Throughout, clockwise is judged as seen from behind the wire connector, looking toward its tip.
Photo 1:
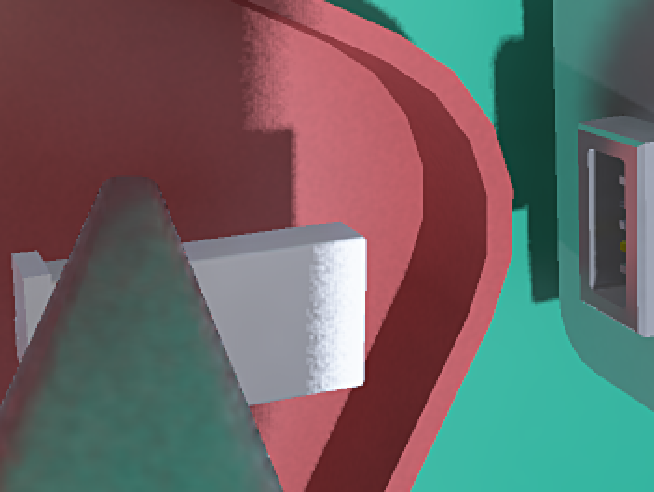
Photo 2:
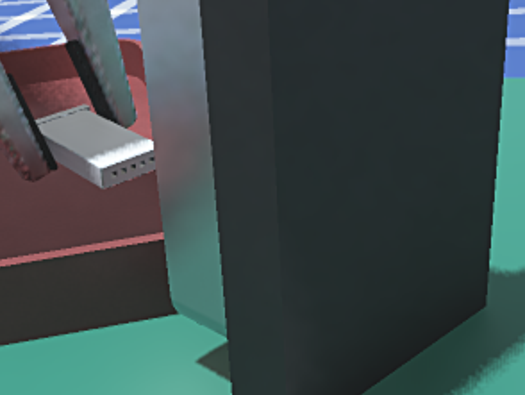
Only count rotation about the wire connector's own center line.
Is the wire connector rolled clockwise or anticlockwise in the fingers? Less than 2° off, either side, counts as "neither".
Anticlockwise

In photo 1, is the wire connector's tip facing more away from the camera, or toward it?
Away
